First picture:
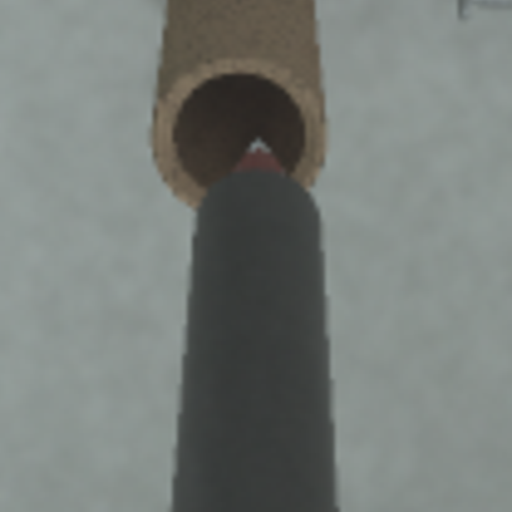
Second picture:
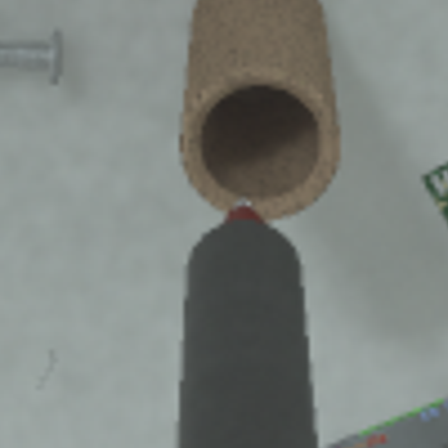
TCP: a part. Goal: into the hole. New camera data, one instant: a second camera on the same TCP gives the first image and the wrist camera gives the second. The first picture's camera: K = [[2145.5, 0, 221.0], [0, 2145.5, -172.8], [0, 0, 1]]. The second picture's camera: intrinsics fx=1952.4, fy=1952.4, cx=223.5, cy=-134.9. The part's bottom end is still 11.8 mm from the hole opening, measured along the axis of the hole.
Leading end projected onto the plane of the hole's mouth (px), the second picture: [243, 171]
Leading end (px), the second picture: [242, 203]
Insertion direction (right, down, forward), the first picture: [0.01, -0.22, 0.98]
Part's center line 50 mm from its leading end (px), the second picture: [245, 368]
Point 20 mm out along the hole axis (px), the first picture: [238, 200]
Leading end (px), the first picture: [258, 146]
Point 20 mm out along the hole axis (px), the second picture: [261, 201]
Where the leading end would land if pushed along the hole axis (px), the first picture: [258, 112]
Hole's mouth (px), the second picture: [260, 146]

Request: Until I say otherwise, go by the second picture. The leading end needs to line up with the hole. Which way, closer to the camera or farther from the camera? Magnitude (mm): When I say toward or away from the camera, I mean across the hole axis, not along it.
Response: Closer, 4 mm

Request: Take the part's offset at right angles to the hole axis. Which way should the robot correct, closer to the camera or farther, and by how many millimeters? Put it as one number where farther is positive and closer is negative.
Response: -4 mm
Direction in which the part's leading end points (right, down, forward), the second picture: [0.00, -0.19, 0.98]
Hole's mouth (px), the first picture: [239, 139]
